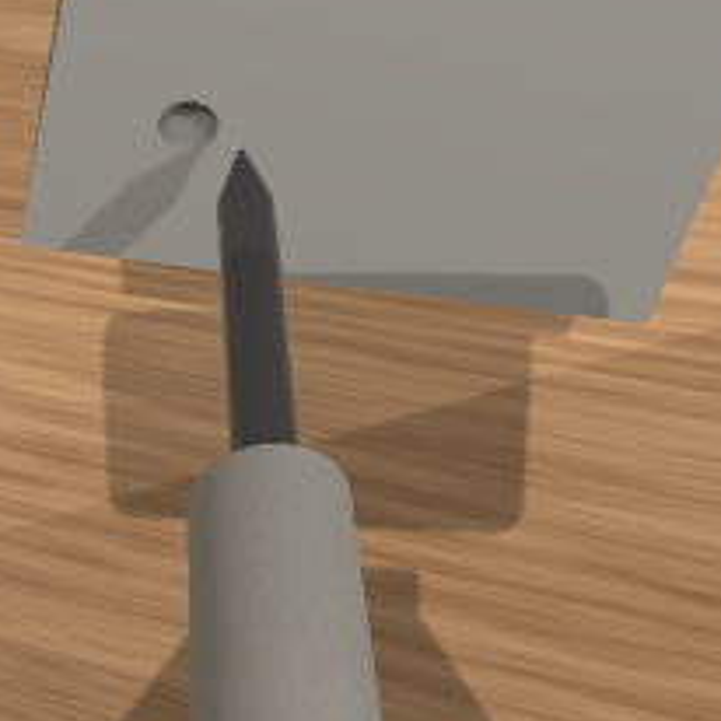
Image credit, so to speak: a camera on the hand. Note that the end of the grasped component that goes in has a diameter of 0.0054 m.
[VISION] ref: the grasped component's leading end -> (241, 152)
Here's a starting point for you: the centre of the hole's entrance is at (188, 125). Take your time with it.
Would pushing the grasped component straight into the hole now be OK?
No. Swing the grasped component's back end 2° left and 3° to the far side, pivoting on its leading end. Shift the grasped component 5.3 mm left and 2.1 mm to the far side. Then slide it straight in.
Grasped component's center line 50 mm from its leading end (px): (276, 599)
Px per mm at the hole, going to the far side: 7.6
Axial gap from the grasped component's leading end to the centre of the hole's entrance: 6.6 mm
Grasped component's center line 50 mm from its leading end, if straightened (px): (248, 625)
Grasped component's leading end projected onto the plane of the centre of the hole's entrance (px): (240, 109)
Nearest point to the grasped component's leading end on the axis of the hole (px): (187, 169)
